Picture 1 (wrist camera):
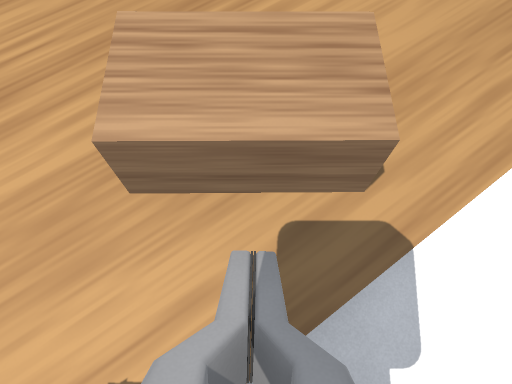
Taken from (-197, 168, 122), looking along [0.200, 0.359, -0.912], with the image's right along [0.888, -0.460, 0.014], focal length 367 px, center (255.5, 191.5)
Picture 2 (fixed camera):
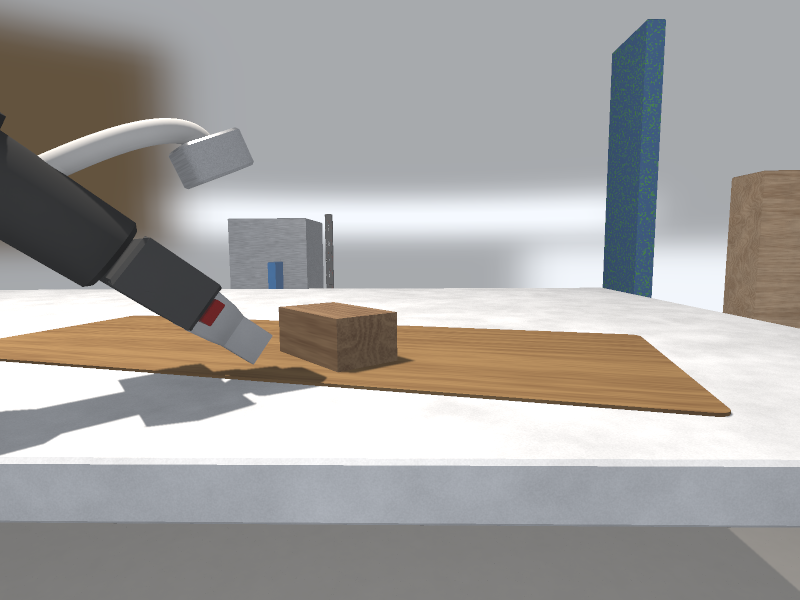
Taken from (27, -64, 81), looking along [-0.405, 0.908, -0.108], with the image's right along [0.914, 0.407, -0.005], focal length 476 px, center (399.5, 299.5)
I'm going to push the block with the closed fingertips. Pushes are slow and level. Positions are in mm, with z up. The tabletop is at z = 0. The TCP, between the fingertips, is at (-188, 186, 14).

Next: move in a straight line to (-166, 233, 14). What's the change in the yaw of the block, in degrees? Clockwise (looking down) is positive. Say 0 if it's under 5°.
0

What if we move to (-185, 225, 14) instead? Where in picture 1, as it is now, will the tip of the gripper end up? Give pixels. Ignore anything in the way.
(205, 171)
